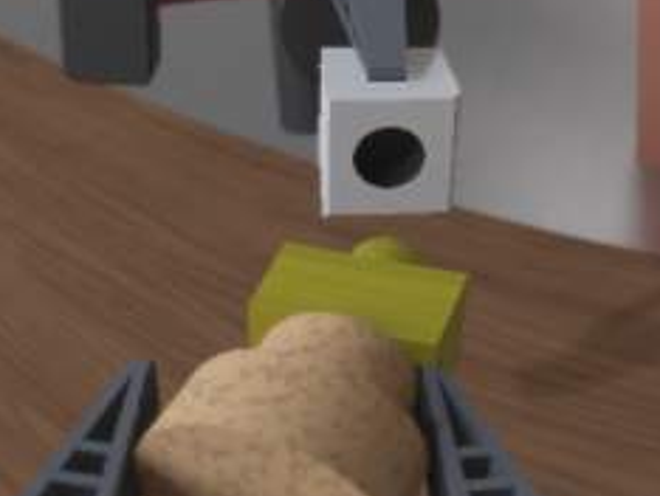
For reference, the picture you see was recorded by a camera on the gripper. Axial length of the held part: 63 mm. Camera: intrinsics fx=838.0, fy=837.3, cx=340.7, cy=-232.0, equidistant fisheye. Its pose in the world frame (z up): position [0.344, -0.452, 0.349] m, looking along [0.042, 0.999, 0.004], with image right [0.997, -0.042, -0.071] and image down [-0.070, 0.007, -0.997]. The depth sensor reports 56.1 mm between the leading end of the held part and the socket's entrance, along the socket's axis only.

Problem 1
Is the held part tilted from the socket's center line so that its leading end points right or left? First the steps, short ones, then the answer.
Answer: Leading end at (391, 269)
50 mm back along its center line: (294, 453)
If it were straight, that would be at (425, 462)
The difference has a component of 128.1 px left
At about 7.26 px/mm, that's 128.1 / 7.26 = 17.6 mm
Its back end leans asin(17.6 / 50) = 21° that way, so its leading end points right
Final answer: Right
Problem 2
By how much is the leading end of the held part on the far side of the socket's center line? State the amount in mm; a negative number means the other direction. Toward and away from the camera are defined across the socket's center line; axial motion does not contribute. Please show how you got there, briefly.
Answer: Leading end at (391, 269), socket at (389, 158)
Gap along the axis ≈ 56.1 mm
Pushed straight in, it lands at (368, 139)
Its miss has a component of 21.8 px towards the camera
Scale that way ≈ 3.44 px/mm
Offset = 21.8 / 3.44 = 6.3 mm
Final answer: -6.3
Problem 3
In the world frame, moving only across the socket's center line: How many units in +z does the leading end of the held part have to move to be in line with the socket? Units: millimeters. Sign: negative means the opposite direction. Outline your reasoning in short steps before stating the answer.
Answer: Move right ≈ 4.1 mm, along [0.99, 0.00, 0.11]
Move away from the camera ≈ 6.3 mm, along [0.11, 0.04, -0.99]
z: 4.1 × 0.11 + 6.3 × -0.99 = -5.8 mm
Final answer: -5.8
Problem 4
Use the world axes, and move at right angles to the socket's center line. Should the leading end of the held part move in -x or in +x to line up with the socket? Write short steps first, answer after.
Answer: Move right ≈ 4.1 mm, along [0.99, 0.00, 0.11]
Move away from the camera ≈ 6.3 mm, along [0.11, 0.04, -0.99]
x: 4.1 × 0.99 + 6.3 × 0.11 = 4.8 mm
Final answer: +x
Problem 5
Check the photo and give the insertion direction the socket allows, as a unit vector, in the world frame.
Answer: [0.00, 1.00, 0.04]
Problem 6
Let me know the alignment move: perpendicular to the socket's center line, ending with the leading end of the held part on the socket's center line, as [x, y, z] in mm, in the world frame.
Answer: [4.7, 0.2, -5.9]
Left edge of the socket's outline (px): (353, 164)
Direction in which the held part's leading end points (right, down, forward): [0.32, -0.04, 0.95]
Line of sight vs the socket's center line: 29 degrees
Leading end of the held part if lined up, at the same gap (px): (417, 290)
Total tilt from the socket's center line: 21 degrees
